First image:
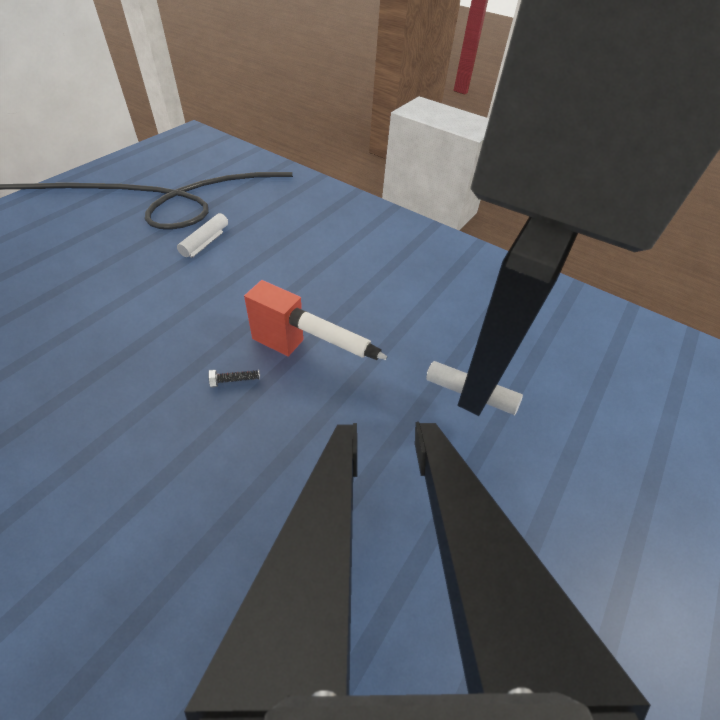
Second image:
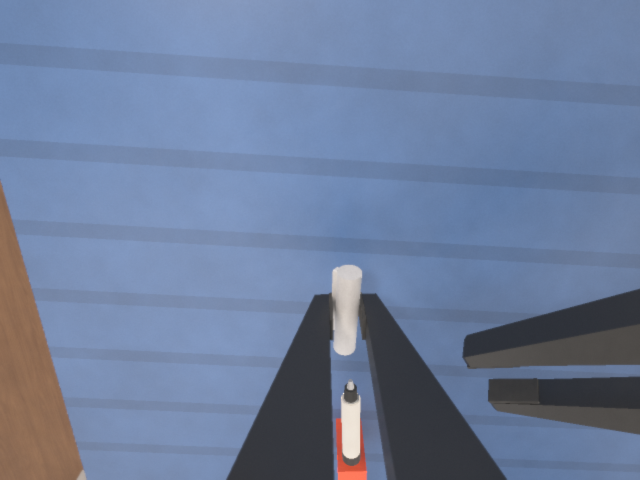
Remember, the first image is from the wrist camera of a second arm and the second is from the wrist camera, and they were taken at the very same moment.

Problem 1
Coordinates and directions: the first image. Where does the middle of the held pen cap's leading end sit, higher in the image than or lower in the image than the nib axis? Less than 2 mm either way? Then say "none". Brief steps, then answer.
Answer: Leading end at [430, 370], nib at [386, 358]
Gap along the axis ≈ 25.0 mm
Pushed straight on, it lands at [389, 352]
Its miss has a component of 6.9 px up in the image
Scale that way ≈ 1.8 px/mm
Offset = 6.9 / 1.8 = 3.8 mm
Final answer: Higher
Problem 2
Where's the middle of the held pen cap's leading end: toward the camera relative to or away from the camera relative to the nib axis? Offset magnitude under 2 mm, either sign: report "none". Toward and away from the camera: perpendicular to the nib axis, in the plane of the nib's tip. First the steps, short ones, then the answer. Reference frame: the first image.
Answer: The first image: leading end at [430, 370], nib at [386, 358]
The second image: leading end at [344, 347], nib at [350, 380]
Let g be the gap along the axis, d the offset away from the first image's camera, and s the offset downward in the first image
s ≈ -3.8 mm
In the first image it looks 24.4 mm out along the axis: 0.98 g + 0.22 d = 24.4
In the second image it looks -3.0 mm across the axis (right is positive): -0.68 d + 0.74 s = -3.0
Solving: g = 24.8 mm, d = 0.3 mm
Final answer: none
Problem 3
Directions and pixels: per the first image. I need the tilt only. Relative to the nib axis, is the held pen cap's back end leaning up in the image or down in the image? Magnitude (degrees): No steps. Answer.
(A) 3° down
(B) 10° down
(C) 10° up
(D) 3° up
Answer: D
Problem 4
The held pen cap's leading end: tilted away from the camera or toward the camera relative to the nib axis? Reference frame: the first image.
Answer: Away
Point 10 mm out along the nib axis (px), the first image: [402, 365]
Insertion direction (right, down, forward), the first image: [-0.87, -0.41, 0.27]
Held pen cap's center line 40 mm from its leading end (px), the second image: [348, 286]
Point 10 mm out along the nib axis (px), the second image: [350, 366]
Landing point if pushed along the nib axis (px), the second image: [345, 383]
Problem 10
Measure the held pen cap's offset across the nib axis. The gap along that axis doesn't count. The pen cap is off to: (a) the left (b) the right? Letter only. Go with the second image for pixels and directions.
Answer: a
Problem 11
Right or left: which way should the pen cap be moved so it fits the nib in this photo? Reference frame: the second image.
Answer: right
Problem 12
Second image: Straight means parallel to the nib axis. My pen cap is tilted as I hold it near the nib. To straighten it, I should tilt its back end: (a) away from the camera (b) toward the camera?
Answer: a
